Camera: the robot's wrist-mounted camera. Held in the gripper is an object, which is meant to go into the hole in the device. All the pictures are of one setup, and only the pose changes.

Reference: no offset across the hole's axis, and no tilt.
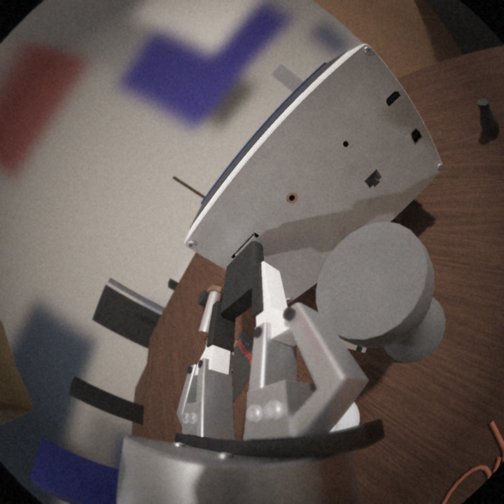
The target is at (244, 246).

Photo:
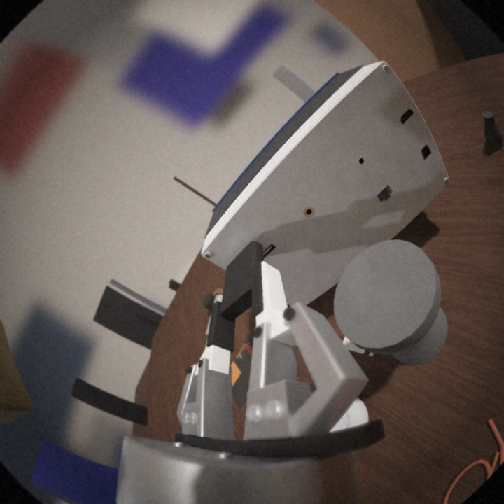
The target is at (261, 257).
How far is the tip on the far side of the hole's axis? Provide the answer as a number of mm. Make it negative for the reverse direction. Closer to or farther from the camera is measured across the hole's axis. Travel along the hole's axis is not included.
-9.2
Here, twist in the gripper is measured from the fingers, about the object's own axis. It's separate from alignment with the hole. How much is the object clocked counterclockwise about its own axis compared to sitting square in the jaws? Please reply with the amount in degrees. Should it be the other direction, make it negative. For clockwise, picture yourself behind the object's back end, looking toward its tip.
0
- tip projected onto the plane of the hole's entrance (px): (244, 247)
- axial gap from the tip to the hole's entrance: 3.7 mm

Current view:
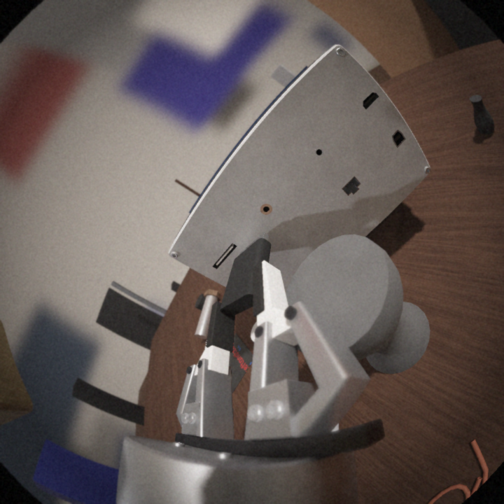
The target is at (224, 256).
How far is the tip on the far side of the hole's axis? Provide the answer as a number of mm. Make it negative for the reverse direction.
-17.7
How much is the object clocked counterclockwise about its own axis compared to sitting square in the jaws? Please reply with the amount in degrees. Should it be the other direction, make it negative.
1
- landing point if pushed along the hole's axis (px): (253, 240)
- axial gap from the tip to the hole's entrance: 4.8 mm

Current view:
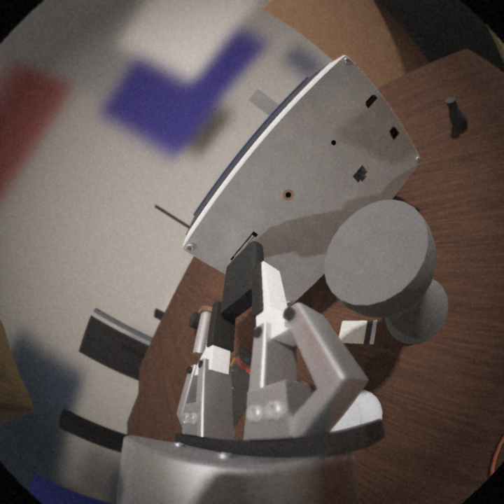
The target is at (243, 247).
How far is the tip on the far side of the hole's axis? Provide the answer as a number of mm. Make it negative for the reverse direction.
0.0
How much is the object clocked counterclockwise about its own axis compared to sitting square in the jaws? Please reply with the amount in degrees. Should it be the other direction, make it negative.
0
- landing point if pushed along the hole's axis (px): (243, 247)
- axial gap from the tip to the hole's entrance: 5.3 mm

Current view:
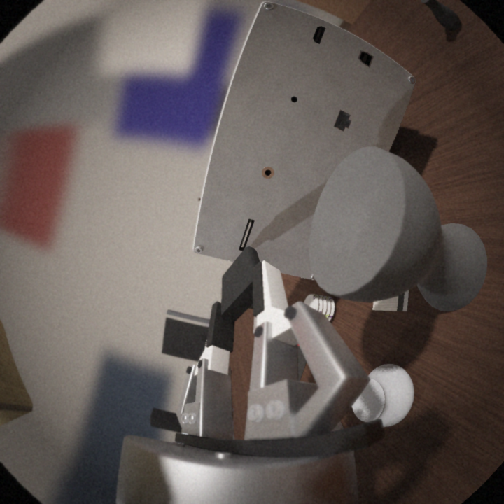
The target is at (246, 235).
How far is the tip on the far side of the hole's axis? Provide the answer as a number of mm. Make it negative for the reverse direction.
14.4
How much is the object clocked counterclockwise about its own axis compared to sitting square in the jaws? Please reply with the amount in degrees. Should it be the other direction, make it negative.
0
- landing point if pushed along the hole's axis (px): (239, 250)
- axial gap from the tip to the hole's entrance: 11.6 mm

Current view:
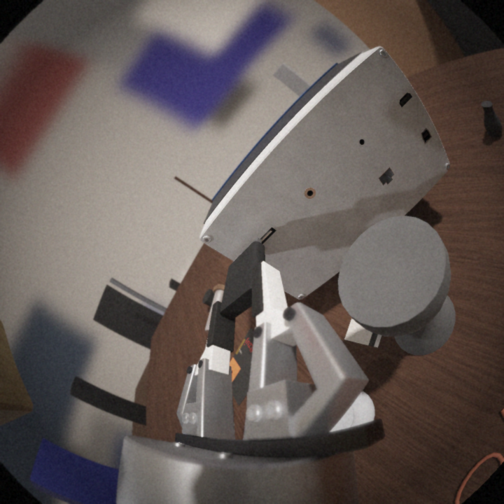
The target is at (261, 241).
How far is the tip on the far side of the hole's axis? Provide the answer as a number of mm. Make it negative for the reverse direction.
3.2
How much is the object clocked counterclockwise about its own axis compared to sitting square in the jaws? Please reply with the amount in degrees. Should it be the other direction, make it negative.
0
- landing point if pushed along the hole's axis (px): (246, 245)
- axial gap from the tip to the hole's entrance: 6.9 mm

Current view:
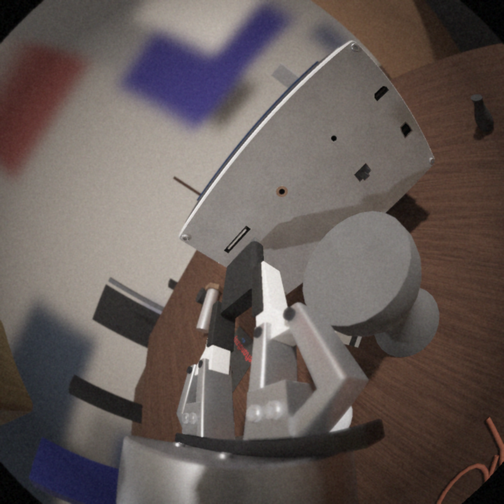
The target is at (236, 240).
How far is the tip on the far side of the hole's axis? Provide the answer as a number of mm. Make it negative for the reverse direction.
1.5
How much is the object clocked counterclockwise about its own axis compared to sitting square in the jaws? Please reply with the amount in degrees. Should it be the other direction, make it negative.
0
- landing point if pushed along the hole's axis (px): (244, 242)
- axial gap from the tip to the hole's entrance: 10.9 mm

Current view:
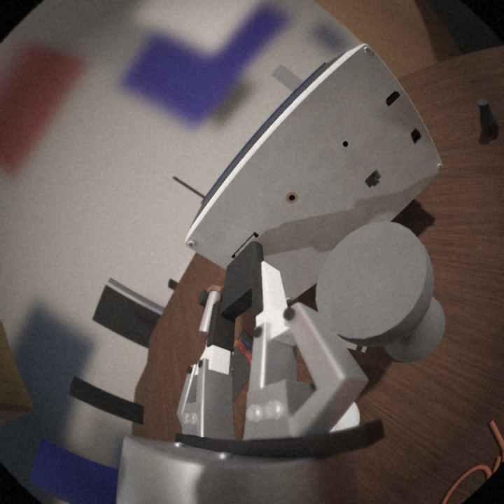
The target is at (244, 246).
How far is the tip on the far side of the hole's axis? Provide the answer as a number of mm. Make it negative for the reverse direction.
0.0
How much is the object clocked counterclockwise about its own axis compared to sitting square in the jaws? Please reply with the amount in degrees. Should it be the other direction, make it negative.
0
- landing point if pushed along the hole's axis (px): (244, 246)
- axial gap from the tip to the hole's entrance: 5.4 mm
